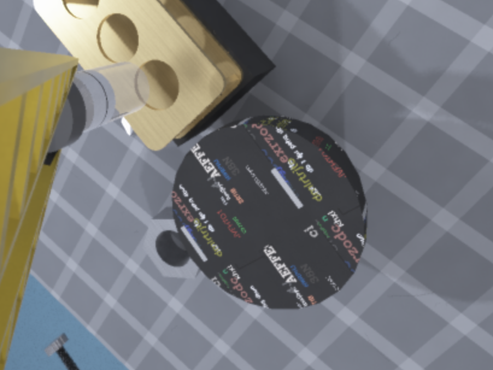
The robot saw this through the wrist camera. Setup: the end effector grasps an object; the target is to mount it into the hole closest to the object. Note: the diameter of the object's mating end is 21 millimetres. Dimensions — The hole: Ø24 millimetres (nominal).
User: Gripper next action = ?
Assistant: Move the object 3.0 mm toward the bottom of the picture and 3.8 mm further from the camera. Then slide it straight in.
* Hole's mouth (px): [156, 85]
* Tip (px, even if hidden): [128, 86]
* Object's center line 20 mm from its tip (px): [99, 95]
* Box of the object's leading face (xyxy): [109, 64, 148, 109]
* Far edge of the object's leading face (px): [110, 92]
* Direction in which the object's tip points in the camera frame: [0.45, -0.21, 0.87]
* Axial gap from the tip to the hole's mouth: 27.7 mm
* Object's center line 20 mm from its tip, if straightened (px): [99, 95]
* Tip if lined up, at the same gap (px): [123, 96]
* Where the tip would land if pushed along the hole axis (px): [160, 77]
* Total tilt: 0.3 degrees
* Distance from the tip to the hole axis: 4.8 mm
